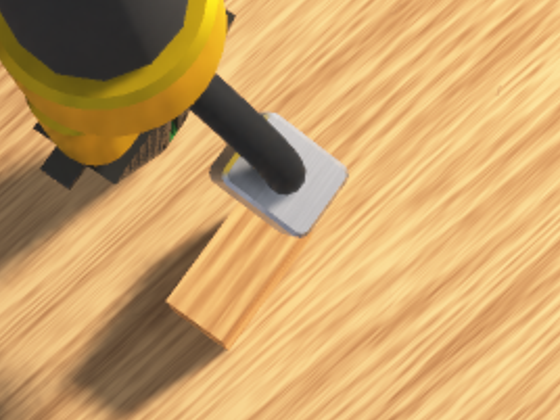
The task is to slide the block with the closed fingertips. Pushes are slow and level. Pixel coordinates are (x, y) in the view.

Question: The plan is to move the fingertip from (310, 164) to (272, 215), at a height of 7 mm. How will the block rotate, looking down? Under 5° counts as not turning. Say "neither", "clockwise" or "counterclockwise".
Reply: neither
